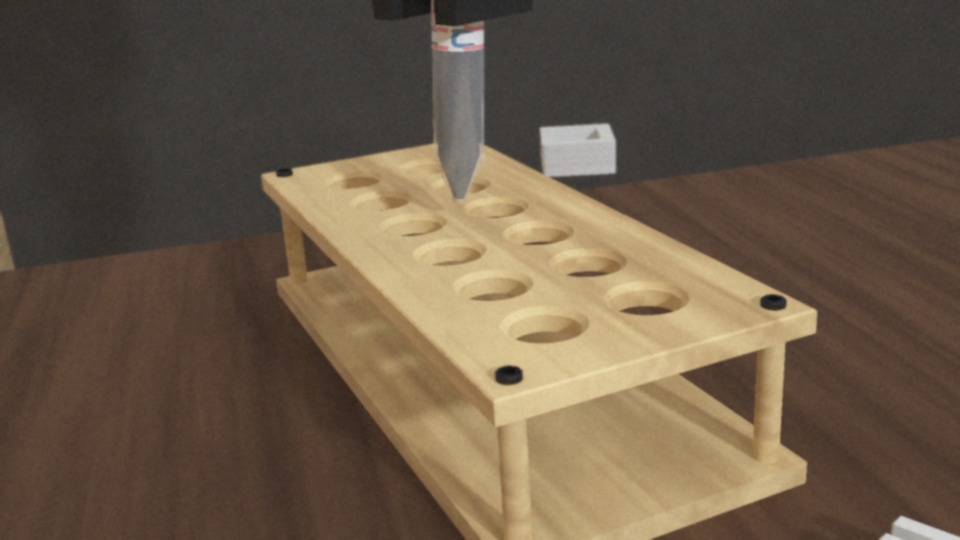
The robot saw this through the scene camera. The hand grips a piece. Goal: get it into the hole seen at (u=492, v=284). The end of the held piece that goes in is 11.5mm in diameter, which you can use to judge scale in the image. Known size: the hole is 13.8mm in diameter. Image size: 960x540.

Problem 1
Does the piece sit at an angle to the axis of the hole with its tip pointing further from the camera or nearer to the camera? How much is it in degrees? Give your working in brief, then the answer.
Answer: Tip at [459, 200]
30 mm back along its center line: [458, 74]
If it were straight, that would be at [450, 75]
The difference has a component of 0.2 px further from the camera
At about 0.86 px/mm, that's 0.2 / 0.86 = 0.2 mm
Its top leans asin(0.2 / 30) = 0° that way
Answer: 0°
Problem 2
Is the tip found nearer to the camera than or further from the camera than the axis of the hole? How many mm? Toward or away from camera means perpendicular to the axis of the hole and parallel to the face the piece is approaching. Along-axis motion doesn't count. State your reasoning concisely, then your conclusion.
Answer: Tip at [459, 200], hole at [492, 284]
Gap along the axis ≈ 4.8 mm
Pushed straight in, it lands at [460, 220]
Its miss has a component of 66.2 px further from the camera
Scale that way ≈ 1.6 px/mm
Offset = 66.2 / 1.6 = 41.4 mm
Answer: further, 41.4 mm
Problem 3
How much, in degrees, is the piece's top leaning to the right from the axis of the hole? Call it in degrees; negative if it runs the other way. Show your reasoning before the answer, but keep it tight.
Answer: Tip at [459, 200]
30 mm back along its center line: [458, 74]
If it were straight, that would be at [450, 75]
The difference has a component of 7.8 px to the right
At about 4.41 px/mm, that's 7.8 / 4.41 = 1.8 mm
Its top leans asin(1.8 / 30) = 3° that way, so its tip points to the left
Answer: 3
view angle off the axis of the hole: 67°
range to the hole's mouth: 20.8 cm
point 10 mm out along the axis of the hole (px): [490, 238]
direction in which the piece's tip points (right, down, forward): [0.00, 0.93, 0.36]
